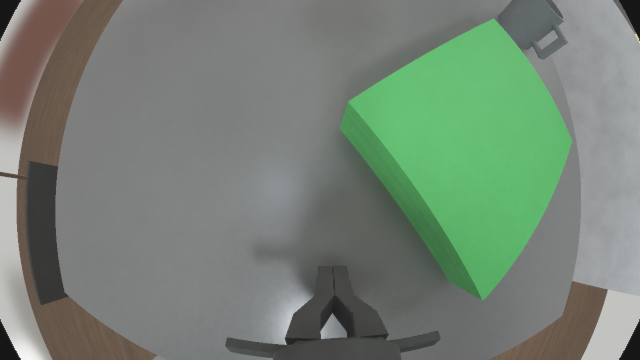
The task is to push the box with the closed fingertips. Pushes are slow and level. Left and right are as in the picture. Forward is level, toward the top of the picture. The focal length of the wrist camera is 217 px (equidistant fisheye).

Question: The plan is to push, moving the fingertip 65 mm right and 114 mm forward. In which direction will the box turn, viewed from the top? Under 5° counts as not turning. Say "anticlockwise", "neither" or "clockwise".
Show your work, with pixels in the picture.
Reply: The push goes from (331, 277) to (417, 113).
In the picture, it goes mostly up.
The center of mass is at (493, 131). Projected to the push's height, it's at (485, 135).
The push's line passes left of the center of mass.
Pushing up, left of the center of mass, turns it clockwise.
Answer: clockwise

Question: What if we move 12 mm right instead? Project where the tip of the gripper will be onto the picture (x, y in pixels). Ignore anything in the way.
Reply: (349, 276)

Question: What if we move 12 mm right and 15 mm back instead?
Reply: (348, 296)
